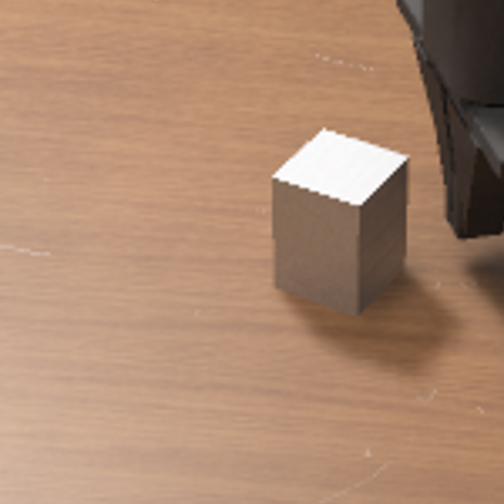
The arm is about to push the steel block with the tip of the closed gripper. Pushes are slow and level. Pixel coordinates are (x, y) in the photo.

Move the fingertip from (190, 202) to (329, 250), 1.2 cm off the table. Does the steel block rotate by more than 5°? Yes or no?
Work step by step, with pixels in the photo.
In the photo, it goes mostly right.
The center of mass is at (340, 223). Projected to the push's height, it's at (340, 242).
The push's line passes below the center of mass.
Pushing right, below the center of mass, turns it counterclockwise.
Answer: Yes
